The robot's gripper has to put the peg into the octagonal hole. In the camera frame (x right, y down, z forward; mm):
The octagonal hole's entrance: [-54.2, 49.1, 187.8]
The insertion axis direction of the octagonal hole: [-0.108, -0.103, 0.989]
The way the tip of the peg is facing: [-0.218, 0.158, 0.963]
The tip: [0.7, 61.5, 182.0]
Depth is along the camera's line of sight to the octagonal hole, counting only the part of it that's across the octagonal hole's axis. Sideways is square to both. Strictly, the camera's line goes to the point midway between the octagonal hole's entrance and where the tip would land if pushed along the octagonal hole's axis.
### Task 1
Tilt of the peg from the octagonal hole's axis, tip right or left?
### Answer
left
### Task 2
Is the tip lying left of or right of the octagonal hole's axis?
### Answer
right
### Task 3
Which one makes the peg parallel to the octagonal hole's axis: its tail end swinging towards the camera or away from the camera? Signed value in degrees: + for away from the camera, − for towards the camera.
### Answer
16
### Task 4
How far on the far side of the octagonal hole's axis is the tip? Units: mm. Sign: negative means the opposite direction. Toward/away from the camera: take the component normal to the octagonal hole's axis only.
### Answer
6.4
